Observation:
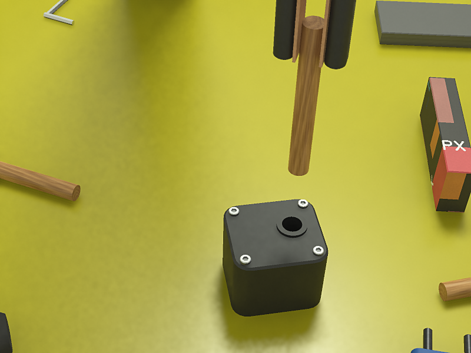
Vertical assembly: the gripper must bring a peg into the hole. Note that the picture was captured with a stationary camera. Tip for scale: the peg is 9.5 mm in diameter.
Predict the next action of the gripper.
It's lined up and straight, so slide it straight in.
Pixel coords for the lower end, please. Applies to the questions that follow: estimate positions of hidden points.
(298, 168)
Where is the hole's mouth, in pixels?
(292, 224)
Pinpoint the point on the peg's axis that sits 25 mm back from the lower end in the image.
(302, 126)
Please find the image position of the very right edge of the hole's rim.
(302, 225)
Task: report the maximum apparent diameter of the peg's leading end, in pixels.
21 px
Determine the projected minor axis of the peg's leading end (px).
14 px
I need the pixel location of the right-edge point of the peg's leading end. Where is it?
(308, 169)
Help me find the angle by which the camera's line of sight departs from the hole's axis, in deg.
42.7°
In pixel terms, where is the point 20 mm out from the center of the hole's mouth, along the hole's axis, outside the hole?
(295, 195)
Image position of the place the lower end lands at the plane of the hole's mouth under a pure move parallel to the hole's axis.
(292, 224)
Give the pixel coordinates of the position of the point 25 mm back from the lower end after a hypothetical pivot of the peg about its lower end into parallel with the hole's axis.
(303, 126)
